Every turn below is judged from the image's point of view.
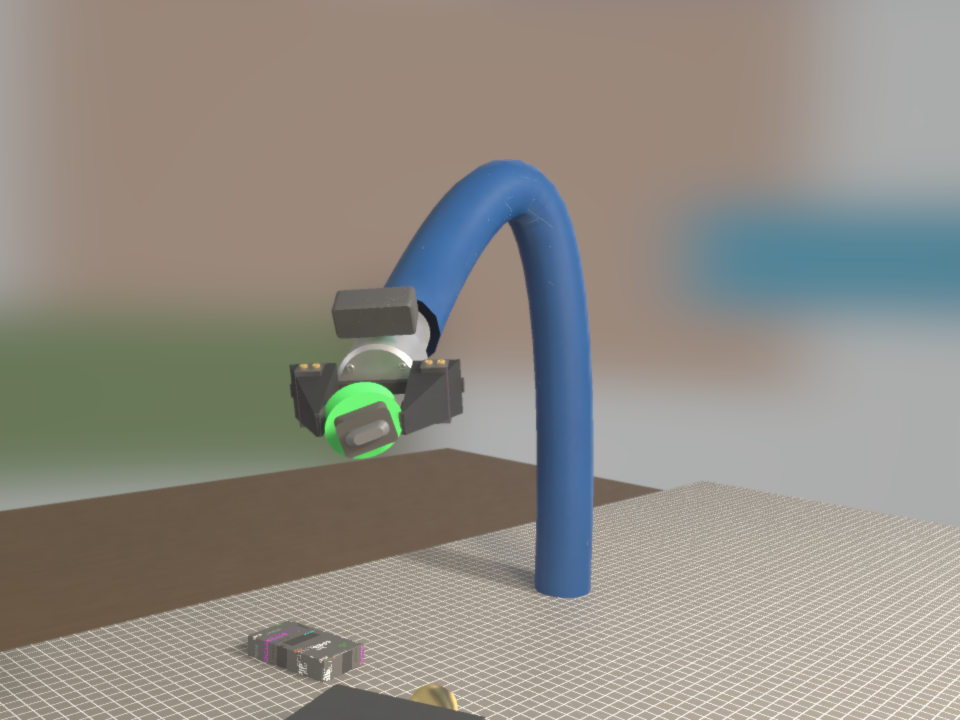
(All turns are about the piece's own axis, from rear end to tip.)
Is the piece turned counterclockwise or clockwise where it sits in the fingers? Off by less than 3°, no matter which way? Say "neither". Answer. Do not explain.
Counterclockwise
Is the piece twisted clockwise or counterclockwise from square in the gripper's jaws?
Counterclockwise
